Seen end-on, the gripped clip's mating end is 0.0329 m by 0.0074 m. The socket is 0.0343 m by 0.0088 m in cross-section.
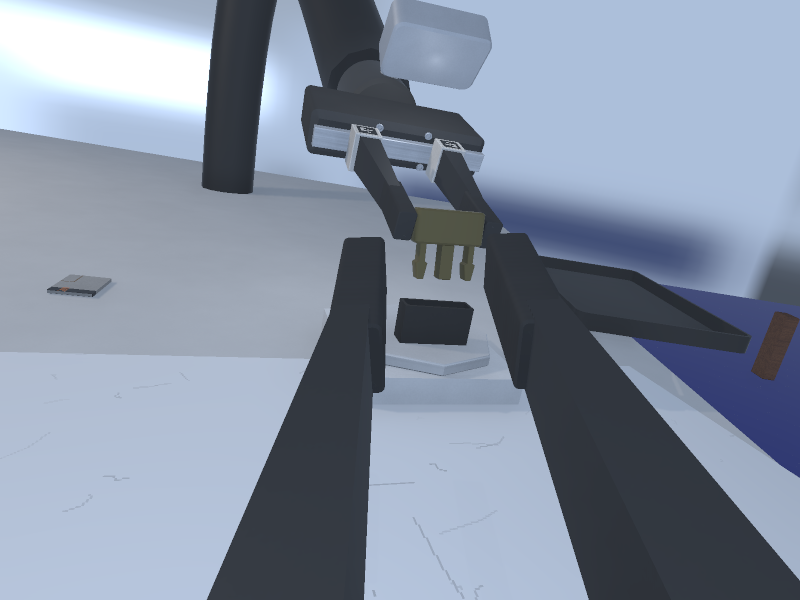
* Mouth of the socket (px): (437, 303)
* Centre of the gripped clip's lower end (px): (441, 278)
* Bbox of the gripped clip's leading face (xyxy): [412, 276, 470, 281]
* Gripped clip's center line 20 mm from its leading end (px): (446, 240)
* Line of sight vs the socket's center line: 73.0°
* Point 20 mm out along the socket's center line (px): (444, 266)
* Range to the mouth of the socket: 26.4 cm
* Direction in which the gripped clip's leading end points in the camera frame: [-0.09, 0.97, 0.21]
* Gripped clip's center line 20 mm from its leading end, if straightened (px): (449, 240)
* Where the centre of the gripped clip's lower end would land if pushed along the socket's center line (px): (437, 299)

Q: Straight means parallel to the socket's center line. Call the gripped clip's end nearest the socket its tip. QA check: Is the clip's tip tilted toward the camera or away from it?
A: The tip is tilted 4.6° toward the camera.

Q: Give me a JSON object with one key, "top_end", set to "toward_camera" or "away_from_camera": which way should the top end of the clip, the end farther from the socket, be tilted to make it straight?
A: {"top_end": "toward_camera"}

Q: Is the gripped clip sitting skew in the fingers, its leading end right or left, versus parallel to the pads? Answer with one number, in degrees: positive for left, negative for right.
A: -2.2

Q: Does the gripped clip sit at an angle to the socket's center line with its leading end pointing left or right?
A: Right

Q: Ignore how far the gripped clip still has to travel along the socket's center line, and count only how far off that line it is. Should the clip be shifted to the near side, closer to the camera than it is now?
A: Yes
